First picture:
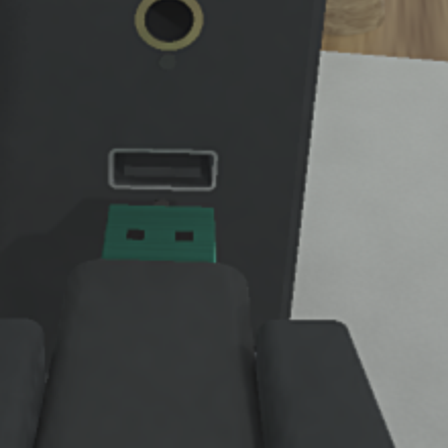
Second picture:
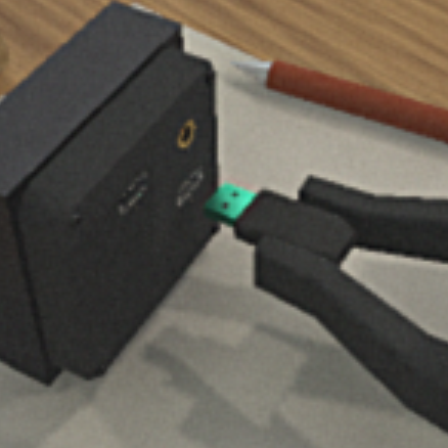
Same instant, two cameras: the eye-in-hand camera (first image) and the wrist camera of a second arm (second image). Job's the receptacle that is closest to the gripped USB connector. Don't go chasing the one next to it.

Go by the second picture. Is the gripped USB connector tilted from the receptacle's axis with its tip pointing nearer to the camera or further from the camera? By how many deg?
Further, 4°
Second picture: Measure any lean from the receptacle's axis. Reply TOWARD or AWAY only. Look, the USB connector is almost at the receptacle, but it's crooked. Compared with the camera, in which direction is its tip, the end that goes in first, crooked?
AWAY
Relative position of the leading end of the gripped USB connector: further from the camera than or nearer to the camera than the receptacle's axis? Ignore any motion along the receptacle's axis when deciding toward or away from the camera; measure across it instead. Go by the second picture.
Further
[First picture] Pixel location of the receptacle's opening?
x=162, y=169
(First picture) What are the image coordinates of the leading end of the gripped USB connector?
x=161, y=221
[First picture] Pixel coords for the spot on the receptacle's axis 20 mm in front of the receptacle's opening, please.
x=164, y=284
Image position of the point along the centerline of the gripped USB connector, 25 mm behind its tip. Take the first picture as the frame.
x=152, y=393
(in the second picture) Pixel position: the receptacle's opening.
x=189, y=185
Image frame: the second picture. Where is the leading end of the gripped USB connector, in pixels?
x=214, y=199
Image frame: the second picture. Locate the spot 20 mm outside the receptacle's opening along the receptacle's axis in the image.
x=248, y=209
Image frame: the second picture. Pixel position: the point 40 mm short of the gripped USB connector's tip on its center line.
x=334, y=246
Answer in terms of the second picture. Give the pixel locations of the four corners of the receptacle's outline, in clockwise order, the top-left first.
x=200, y=167, x=201, y=179, x=179, y=204, x=178, y=192
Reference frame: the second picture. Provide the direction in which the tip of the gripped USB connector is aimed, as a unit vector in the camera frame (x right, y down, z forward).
[-0.84, -0.33, 0.44]
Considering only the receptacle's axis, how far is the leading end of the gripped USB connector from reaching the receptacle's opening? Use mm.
8.6 mm
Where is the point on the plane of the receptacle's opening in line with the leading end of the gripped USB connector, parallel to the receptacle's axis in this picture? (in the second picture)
x=189, y=189
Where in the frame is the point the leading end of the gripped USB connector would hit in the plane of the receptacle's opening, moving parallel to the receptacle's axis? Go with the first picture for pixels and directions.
x=160, y=177
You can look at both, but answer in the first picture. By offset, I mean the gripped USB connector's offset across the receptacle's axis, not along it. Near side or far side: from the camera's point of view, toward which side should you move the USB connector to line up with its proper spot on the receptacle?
Near side
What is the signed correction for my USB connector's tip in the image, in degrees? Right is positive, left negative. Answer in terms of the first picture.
-2°
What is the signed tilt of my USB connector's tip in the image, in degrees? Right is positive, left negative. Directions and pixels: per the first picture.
2°
